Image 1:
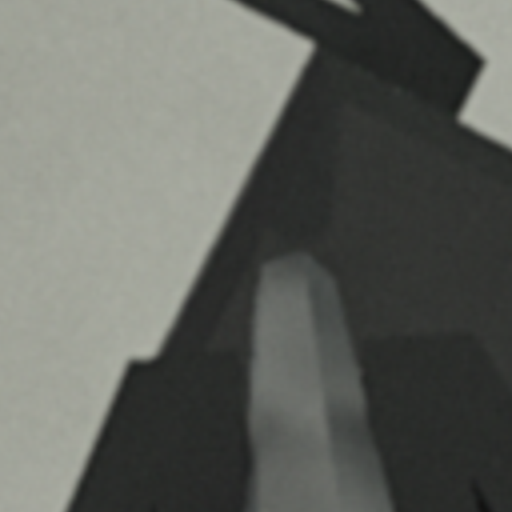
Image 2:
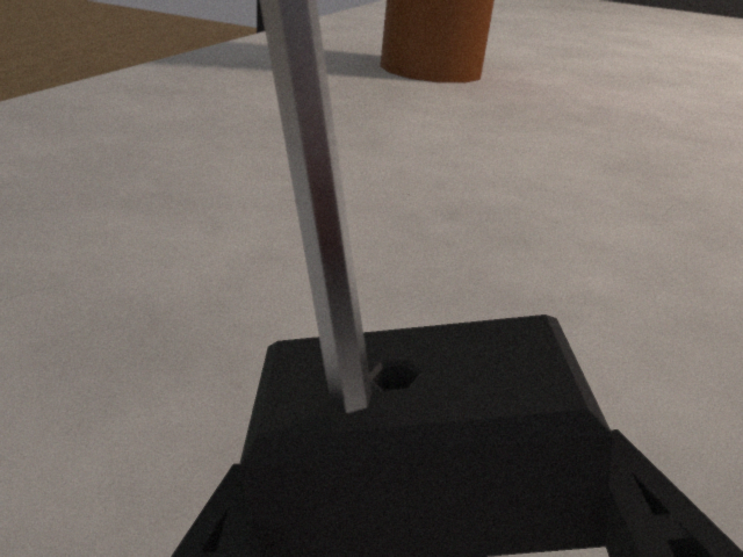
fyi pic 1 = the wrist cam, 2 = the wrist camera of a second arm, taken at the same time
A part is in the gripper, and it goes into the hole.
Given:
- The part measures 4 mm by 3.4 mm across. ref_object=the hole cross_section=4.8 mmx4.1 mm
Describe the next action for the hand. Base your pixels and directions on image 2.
Turn the part 17 degrees clockwise, as seen from its back end. Shift the part 4.5 mm to the right and 5.4 mm further from the camera. Then slide it straight in.
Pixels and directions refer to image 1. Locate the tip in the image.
(294, 291)
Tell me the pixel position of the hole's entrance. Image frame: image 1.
(362, 422)
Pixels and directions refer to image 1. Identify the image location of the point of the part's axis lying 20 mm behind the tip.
(300, 352)
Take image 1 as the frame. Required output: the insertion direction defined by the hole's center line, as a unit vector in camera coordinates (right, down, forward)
[0.07, 0.11, 0.99]
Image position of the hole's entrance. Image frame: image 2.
(394, 374)
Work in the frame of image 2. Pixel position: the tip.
(352, 401)
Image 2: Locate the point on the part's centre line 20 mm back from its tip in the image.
(320, 202)
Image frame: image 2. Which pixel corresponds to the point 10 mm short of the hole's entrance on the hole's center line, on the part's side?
(384, 288)
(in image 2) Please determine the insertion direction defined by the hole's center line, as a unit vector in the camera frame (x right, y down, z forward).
[0.11, 0.88, 0.46]
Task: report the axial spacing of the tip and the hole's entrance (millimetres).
1.4
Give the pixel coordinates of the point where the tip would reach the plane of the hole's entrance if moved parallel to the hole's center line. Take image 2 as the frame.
(354, 413)
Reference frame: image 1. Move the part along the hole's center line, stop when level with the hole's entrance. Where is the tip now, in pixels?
(294, 288)
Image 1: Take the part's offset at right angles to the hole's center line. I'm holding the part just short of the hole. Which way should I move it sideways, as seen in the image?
Right.
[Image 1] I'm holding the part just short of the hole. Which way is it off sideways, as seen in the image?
Left.
